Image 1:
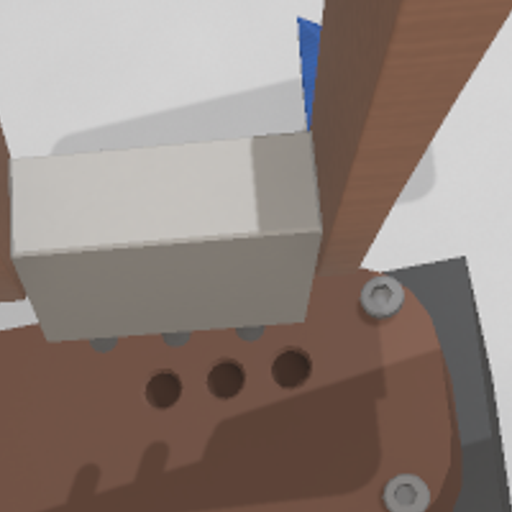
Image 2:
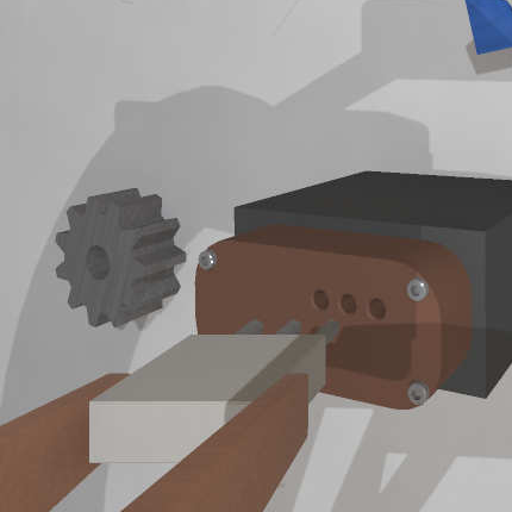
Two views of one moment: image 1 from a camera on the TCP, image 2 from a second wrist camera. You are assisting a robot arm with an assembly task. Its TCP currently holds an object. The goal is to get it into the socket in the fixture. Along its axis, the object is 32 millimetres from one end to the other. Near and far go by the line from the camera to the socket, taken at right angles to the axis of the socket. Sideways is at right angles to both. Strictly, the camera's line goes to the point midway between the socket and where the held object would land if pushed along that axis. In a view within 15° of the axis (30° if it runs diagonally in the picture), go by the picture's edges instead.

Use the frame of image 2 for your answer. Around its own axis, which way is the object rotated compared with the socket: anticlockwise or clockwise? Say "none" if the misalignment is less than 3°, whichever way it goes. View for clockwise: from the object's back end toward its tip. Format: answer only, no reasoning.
none
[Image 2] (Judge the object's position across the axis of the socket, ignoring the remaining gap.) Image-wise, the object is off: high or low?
High
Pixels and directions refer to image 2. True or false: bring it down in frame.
True
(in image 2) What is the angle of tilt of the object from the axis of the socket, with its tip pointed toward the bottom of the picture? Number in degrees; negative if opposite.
-7.9
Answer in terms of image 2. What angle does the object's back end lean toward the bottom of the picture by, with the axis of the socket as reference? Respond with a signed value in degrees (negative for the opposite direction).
7.9
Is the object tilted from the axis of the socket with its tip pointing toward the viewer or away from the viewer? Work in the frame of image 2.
Away
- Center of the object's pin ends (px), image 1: [176, 333]
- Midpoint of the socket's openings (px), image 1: [223, 379]
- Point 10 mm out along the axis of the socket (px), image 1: [198, 355]
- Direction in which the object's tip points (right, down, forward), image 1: [0.10, 0.27, 0.96]
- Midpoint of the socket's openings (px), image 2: [347, 304]
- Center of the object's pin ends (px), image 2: [294, 327]
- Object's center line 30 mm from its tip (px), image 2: [181, 426]
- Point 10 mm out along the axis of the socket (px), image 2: [313, 325]
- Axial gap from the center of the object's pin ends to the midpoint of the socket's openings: 14.1 mm
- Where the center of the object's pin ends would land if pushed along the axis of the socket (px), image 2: [343, 298]
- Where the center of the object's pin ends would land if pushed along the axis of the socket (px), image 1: [214, 369]
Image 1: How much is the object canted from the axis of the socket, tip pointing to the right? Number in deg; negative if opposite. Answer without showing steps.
-16.7
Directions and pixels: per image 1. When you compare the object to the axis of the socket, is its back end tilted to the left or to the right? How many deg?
Right, 16.7°
